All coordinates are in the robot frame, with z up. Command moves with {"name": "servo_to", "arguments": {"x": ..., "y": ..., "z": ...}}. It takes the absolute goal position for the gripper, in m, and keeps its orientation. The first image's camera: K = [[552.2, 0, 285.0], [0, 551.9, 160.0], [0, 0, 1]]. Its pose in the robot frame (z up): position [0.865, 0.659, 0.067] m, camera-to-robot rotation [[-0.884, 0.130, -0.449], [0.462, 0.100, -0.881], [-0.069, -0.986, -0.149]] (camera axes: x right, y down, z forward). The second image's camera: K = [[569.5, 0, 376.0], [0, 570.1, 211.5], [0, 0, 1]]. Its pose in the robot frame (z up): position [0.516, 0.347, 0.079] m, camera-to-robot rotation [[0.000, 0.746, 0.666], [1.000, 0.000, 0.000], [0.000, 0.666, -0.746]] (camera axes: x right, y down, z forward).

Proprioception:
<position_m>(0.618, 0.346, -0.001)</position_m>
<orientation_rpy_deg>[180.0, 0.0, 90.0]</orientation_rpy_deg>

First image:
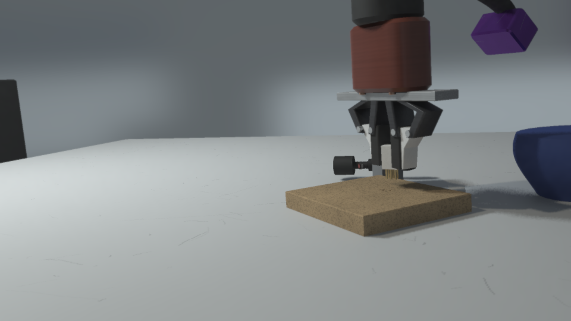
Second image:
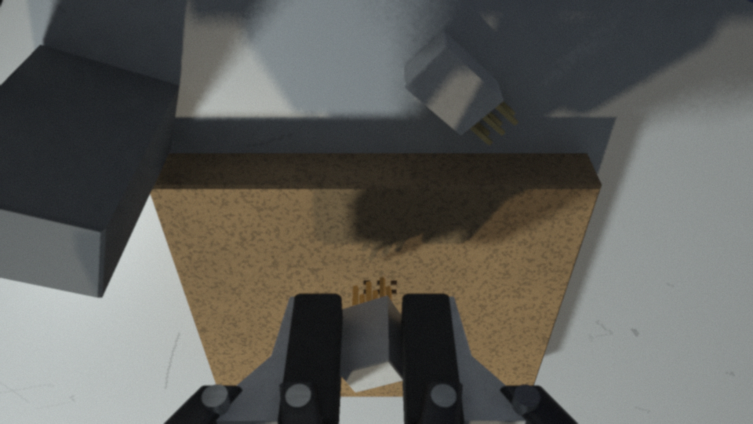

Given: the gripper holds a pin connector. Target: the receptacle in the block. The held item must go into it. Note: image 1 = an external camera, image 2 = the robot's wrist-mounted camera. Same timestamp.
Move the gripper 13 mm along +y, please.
{"name": "servo_to", "arguments": {"x": 0.618, "y": 0.359, "z": -0.001}}
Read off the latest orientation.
[180.0, 0.0, 90.0]
